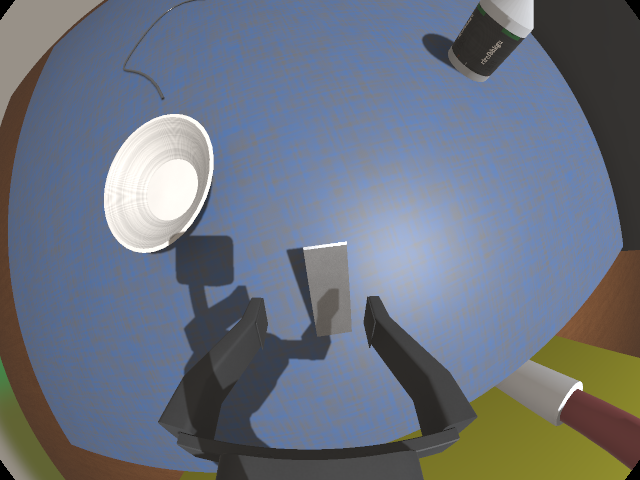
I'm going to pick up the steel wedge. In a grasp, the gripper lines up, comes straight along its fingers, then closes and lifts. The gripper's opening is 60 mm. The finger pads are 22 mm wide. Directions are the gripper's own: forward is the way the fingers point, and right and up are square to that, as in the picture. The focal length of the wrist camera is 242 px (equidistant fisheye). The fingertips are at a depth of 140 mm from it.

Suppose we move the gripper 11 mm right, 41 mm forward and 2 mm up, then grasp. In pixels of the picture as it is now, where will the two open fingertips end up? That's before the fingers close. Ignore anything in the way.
[289, 271] and [370, 270]

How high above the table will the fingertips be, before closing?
33 mm

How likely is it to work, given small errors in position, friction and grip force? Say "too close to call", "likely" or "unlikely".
unlikely
